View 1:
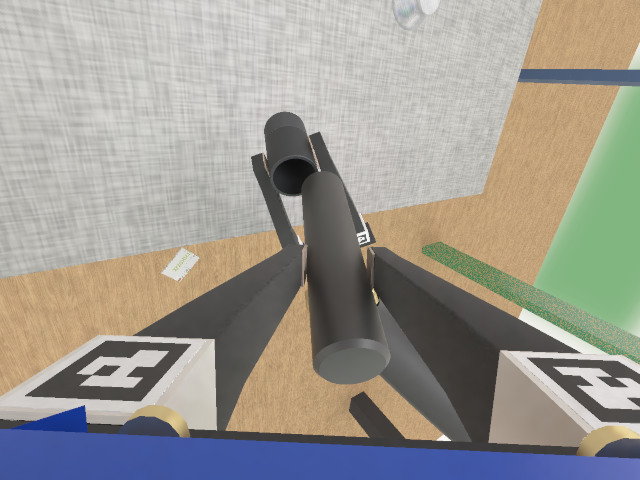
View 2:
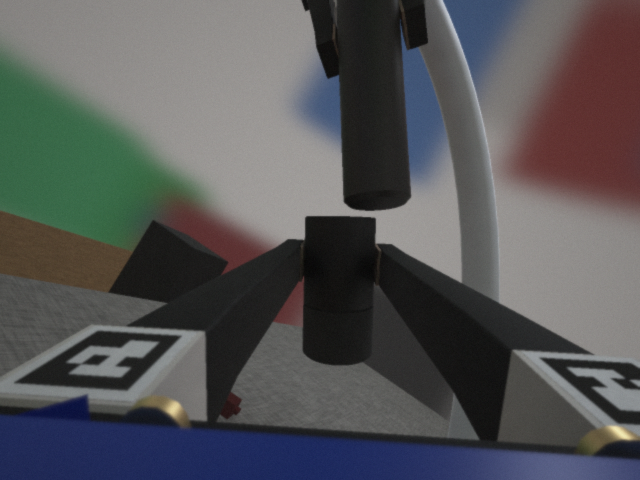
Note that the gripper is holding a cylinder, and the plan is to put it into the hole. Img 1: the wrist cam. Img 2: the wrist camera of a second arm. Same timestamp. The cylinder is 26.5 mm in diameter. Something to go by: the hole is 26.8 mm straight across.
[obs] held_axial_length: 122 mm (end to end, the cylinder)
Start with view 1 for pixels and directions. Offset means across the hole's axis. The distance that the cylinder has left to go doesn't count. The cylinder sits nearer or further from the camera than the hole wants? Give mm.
Further, 10.2 mm.
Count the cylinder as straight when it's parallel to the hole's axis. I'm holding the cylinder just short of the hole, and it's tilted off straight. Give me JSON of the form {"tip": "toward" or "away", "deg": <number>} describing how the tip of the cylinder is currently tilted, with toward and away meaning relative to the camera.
{"tip": "away", "deg": 9}
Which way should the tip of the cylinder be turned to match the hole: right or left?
Left
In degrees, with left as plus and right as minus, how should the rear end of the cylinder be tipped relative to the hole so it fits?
-4°
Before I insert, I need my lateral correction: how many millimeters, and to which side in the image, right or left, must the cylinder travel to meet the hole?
15.1 mm, left
